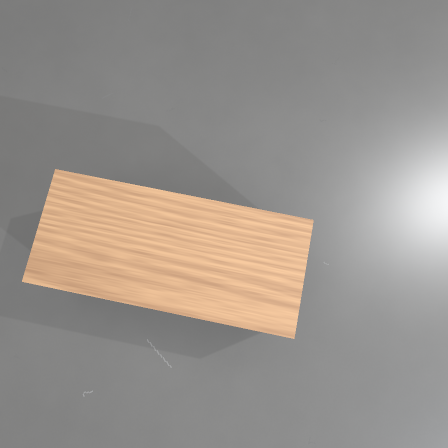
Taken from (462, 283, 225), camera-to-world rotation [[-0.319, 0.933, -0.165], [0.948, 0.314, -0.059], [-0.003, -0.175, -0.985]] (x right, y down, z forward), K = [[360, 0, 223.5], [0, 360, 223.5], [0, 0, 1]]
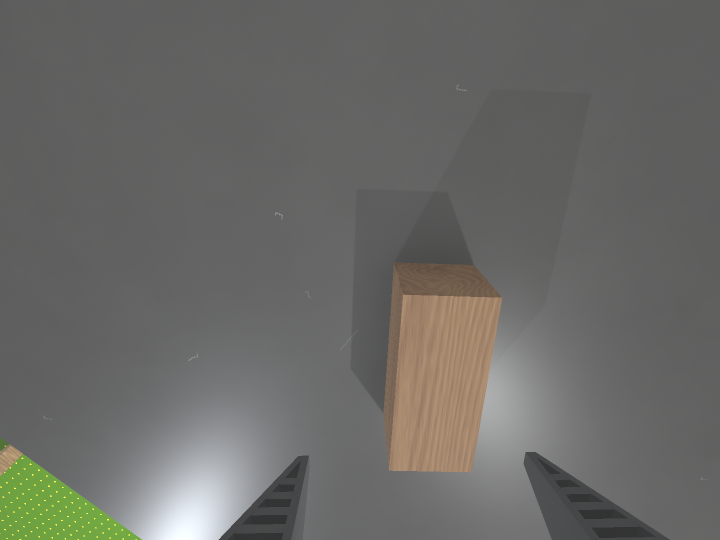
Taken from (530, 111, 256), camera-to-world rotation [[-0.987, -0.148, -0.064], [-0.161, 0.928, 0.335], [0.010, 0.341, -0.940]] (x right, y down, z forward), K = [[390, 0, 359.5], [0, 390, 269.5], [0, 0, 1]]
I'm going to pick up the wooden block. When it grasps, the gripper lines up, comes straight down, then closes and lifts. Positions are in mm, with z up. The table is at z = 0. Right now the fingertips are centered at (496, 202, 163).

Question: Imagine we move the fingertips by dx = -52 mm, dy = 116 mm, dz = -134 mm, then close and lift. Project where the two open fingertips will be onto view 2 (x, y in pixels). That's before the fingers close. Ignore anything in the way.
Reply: (381, 444) and (470, 443)

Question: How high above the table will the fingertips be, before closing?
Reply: 30 mm

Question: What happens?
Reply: It's held firmly, and lifts cleanly.

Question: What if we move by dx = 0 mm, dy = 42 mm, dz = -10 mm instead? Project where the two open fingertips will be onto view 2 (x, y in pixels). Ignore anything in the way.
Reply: (298, 527) and (479, 524)

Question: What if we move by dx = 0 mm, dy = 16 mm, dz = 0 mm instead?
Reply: (303, 500) and (509, 497)

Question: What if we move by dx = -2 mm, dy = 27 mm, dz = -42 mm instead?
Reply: (316, 431) and (469, 428)

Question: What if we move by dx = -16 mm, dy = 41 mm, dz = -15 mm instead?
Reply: (342, 516) and (515, 513)

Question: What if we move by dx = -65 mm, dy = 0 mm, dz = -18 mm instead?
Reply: (494, 441) and (676, 438)

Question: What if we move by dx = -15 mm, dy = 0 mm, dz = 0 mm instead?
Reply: (358, 467) and (572, 463)

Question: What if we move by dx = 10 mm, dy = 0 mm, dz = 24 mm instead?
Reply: (257, 534) and (523, 529)
